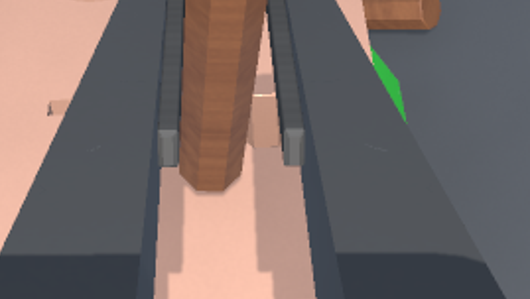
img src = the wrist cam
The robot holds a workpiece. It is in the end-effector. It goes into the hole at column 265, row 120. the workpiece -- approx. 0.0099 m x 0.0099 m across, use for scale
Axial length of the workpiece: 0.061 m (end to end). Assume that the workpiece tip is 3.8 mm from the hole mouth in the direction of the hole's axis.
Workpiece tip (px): [209, 162]
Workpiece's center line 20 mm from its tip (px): [215, 103]
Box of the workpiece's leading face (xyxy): [178, 133, 241, 192]
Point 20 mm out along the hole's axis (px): [261, 42]
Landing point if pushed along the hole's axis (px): [211, 176]
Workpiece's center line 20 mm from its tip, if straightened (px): [201, 83]

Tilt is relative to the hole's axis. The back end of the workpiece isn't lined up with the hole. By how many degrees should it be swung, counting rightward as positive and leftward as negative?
-5°

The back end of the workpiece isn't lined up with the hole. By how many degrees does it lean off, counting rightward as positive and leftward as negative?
+5°

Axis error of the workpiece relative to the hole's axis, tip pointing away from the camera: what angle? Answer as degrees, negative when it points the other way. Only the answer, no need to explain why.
+10

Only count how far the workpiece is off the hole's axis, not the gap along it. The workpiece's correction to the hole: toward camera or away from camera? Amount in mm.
Away from camera, 10.2 mm.
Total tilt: 12°
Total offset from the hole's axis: 0.0140 m
